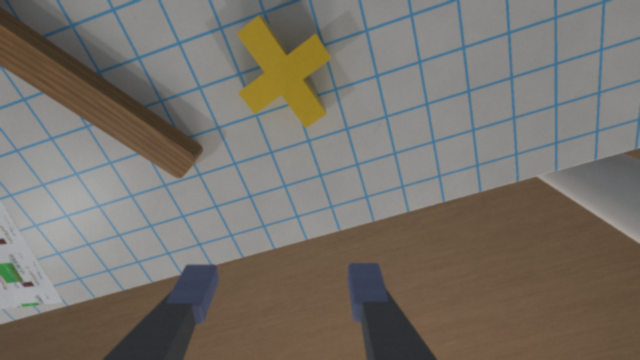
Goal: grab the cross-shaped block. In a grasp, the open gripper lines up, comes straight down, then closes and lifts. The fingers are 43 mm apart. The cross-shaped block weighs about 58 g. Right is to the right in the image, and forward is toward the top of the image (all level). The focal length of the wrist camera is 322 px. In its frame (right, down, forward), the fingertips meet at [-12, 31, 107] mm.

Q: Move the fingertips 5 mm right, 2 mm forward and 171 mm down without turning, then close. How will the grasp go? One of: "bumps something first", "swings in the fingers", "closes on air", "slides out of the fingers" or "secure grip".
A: slides out of the fingers
